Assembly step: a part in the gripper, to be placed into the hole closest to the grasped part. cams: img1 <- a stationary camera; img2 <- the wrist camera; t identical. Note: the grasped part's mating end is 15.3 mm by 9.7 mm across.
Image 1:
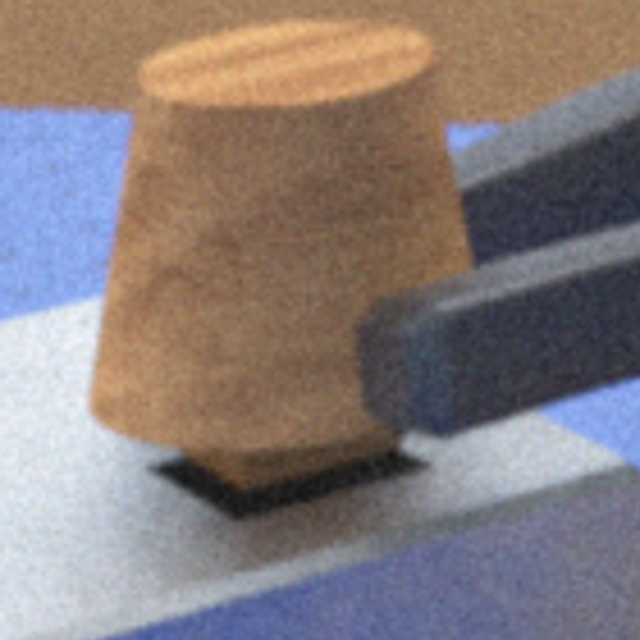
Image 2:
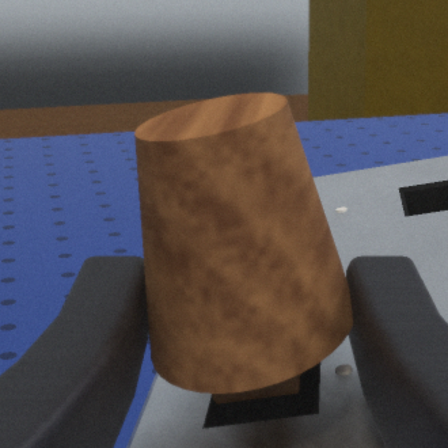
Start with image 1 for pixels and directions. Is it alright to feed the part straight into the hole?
Yes. It's lined up and straight, so slide it straight in.

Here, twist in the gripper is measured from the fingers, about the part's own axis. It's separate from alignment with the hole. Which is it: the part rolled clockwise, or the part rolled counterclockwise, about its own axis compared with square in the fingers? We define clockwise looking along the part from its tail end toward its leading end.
Clockwise
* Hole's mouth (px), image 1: [289, 467]
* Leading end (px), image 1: [290, 448]
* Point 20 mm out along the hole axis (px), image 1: [288, 223]
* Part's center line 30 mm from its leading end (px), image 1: [287, 77]
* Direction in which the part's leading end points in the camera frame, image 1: [-0.01, 0.91, 0.40]
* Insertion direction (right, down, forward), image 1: [-0.01, 0.91, 0.40]
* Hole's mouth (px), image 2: [266, 381]
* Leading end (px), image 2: [262, 369]
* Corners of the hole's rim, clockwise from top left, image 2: [227, 357], [315, 344], [311, 411], [210, 424]
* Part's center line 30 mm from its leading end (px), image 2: [213, 124]
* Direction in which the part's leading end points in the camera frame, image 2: [0.19, 0.97, 0.18]
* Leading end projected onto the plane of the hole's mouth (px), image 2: [265, 381]
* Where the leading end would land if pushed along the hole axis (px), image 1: [290, 467]
